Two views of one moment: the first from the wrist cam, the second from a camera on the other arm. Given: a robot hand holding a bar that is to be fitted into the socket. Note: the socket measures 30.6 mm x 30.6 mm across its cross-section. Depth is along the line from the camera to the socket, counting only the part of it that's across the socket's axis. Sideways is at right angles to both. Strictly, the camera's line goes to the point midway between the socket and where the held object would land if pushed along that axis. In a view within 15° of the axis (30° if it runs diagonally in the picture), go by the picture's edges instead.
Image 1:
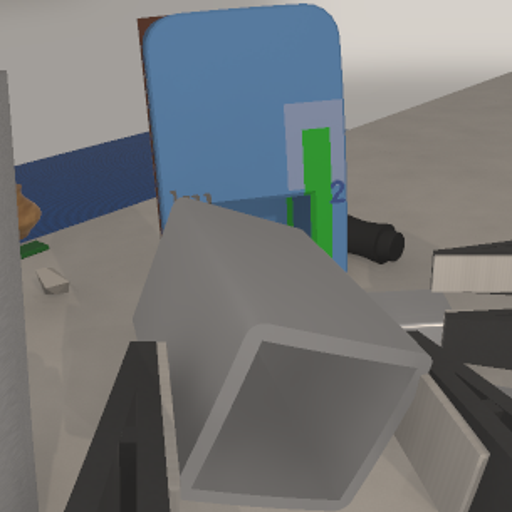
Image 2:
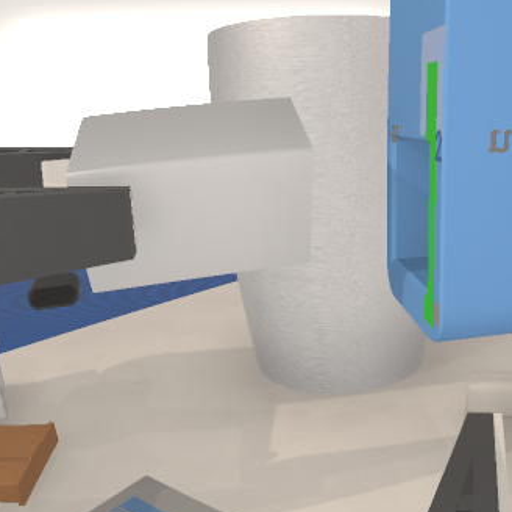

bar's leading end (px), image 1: [220, 279]
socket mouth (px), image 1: [254, 261]
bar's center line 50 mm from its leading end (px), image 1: [304, 428]
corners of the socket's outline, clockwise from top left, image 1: [188, 209], [311, 195], [313, 307], [197, 322]
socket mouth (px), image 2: [407, 209]
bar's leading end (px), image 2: [298, 177]
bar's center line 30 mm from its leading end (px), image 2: [172, 191]
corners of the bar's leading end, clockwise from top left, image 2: [288, 94], [313, 149], [310, 266], [286, 198]
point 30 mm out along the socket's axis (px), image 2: [275, 215]
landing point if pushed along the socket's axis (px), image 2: [395, 174]
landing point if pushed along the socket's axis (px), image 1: [206, 240]

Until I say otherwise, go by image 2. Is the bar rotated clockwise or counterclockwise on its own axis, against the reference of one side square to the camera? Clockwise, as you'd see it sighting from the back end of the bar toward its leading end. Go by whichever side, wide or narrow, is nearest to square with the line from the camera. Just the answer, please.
clockwise

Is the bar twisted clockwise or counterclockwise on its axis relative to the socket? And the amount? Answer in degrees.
clockwise, 24 degrees

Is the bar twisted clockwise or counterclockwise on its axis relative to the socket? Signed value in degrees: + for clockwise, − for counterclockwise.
24

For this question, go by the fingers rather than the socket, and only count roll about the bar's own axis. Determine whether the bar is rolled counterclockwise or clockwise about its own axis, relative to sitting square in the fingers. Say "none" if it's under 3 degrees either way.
clockwise

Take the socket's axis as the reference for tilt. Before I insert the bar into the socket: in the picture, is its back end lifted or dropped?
Dropped

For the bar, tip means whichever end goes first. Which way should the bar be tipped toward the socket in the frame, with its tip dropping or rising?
dropping

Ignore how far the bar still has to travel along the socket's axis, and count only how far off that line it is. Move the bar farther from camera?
No

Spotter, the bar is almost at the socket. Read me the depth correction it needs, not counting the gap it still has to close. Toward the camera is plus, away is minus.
+10.4 mm

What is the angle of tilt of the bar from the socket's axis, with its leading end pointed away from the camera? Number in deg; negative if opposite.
6

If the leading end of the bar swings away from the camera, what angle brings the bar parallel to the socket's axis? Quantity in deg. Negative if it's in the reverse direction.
-6

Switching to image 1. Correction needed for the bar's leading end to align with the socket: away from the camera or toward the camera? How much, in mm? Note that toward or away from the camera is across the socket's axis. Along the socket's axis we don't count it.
away, 10.1 mm

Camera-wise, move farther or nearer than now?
Farther
